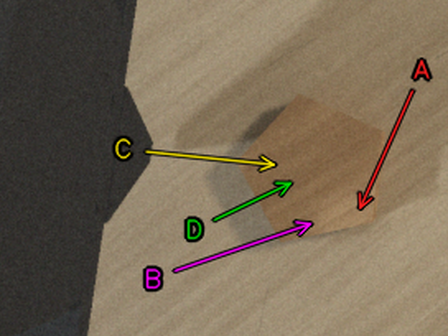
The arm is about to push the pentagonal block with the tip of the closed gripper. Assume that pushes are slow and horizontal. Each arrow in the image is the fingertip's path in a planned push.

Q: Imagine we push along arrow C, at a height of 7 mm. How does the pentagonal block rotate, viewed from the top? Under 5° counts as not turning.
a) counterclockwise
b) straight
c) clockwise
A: b
